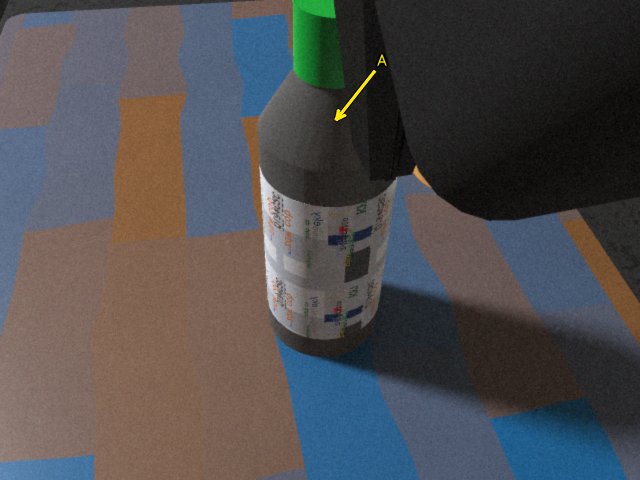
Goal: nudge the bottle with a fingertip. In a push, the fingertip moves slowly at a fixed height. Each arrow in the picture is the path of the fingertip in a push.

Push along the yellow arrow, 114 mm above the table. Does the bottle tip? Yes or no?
Yes
